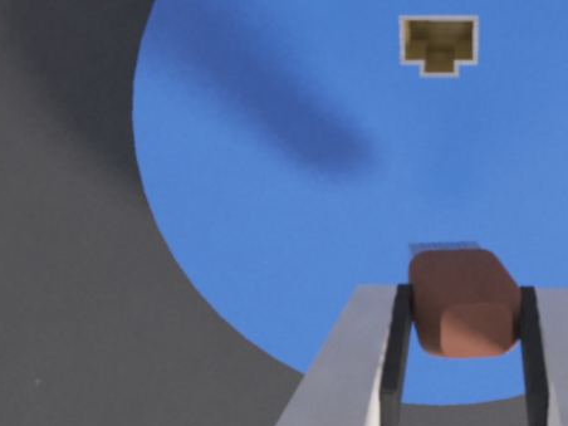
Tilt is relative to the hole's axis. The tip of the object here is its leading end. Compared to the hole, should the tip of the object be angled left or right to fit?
Right.
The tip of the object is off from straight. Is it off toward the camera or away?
away
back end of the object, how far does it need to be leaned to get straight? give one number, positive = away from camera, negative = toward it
+13°
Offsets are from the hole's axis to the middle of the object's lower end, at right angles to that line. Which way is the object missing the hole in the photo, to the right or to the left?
It's missing it to the right.
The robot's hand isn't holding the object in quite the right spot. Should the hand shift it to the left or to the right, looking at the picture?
It should shift it to the left.
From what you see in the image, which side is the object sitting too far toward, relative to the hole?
The right
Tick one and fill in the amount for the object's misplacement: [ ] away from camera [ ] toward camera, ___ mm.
Away from camera, 33.1 mm
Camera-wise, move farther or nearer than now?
Nearer
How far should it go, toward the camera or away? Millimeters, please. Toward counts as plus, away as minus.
+33.1 mm
